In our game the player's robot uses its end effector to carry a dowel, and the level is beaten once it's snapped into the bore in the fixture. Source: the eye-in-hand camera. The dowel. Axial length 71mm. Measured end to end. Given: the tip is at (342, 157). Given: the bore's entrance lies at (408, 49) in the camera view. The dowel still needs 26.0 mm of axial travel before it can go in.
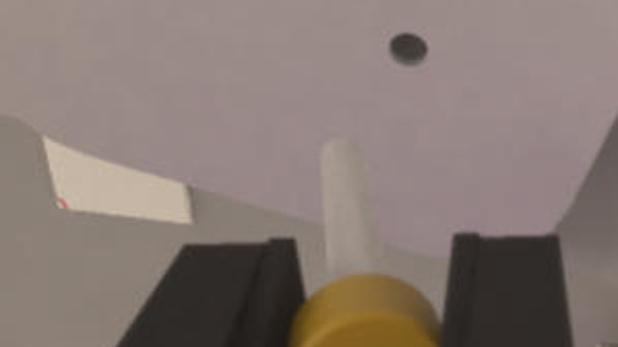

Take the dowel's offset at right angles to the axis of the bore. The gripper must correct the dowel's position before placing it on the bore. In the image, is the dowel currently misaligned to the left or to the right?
To the left
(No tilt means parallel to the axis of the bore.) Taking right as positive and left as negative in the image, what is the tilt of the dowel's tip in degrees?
-6°
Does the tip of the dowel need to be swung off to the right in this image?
Yes.
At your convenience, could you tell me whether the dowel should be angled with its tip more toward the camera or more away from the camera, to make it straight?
Toward
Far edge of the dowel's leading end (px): (338, 177)
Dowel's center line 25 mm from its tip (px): (349, 214)
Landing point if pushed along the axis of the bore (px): (373, 48)
